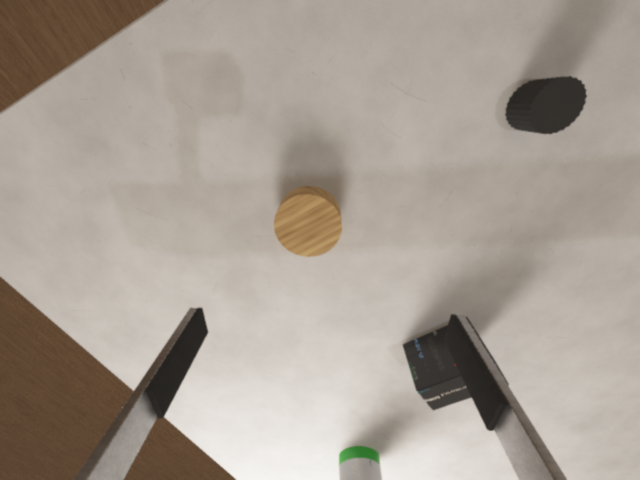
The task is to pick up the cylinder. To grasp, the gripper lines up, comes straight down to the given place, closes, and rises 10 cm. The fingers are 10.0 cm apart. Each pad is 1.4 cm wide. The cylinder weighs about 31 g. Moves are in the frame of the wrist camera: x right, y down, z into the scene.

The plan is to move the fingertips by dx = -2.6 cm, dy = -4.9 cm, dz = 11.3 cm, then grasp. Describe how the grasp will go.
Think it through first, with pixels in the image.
Open fingertips: (232, 221) and (351, 223)
Their height above the table: 1.1 cm
Way in: clear.
The fingers overlap it by 1.2 cm from their tips.
Width at the pads: 5.3 cm
Once gripped, the pads press on it head-on.
Weight: about 31 g
Center of mass: (308, 221), 0.1 cm horizontally from the middle of where it's gripped
The pads can hold that.
Answer: It's held firmly, and lifts cleanly.
